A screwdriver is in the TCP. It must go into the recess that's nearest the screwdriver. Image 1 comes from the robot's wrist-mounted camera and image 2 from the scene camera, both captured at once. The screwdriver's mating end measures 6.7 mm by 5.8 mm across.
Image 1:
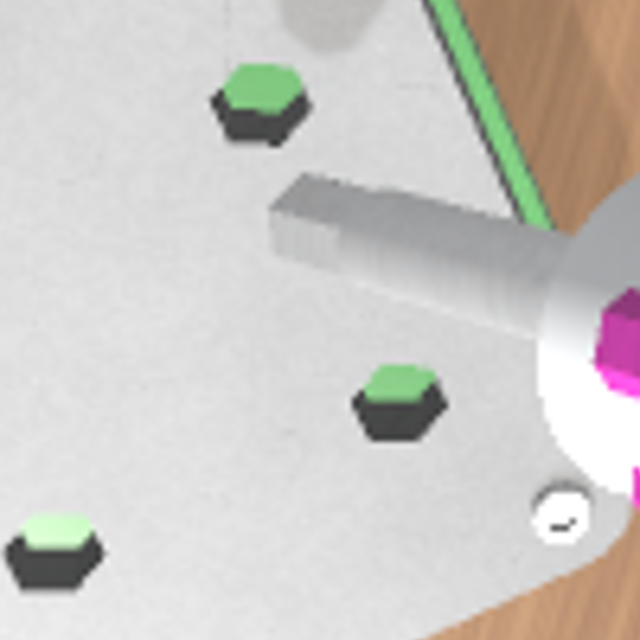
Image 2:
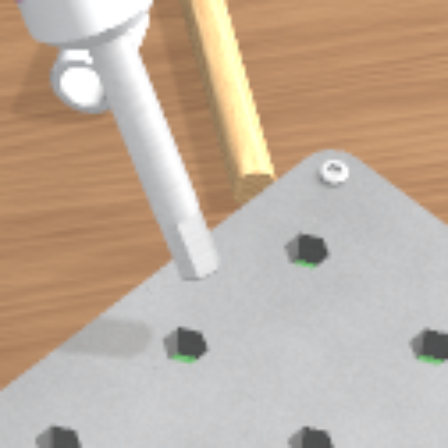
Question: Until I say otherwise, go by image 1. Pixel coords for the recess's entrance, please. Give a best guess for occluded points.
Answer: (261, 104)
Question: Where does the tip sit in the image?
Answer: (305, 217)
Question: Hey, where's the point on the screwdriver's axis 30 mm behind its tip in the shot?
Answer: (549, 286)
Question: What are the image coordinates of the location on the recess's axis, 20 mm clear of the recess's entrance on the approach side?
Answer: (257, 223)
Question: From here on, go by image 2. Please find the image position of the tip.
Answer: (201, 270)
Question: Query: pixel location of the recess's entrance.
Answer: (185, 345)
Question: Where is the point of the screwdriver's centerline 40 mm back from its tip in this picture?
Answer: (105, 31)
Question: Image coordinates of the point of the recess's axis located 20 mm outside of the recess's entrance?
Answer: (191, 257)
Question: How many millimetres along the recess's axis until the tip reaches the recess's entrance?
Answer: 12.2 mm
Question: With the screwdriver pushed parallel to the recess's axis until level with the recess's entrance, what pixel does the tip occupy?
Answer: (197, 323)
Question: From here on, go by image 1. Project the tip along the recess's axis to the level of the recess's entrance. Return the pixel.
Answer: (305, 145)
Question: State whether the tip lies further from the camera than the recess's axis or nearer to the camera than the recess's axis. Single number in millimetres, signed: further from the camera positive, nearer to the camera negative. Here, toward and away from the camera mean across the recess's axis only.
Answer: +3.4
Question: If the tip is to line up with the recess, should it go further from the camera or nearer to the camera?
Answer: Nearer
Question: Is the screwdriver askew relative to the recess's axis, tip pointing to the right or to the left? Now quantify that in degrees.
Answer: Left, 29 degrees
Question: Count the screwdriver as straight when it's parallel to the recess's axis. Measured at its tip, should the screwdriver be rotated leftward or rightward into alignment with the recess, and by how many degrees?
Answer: Rightward, 29°
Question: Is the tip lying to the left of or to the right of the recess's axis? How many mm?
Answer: Right, 3.1 mm
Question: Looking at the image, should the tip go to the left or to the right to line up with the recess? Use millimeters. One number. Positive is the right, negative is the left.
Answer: -3.1
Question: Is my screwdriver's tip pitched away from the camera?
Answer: Yes.
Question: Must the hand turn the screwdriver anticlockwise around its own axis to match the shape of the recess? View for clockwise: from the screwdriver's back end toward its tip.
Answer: Yes
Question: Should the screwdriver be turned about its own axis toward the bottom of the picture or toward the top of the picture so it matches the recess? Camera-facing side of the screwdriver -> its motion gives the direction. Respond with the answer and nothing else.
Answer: Down
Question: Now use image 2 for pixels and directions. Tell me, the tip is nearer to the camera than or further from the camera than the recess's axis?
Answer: Further
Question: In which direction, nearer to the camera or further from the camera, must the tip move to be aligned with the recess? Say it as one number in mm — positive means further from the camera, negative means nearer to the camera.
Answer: -4.3
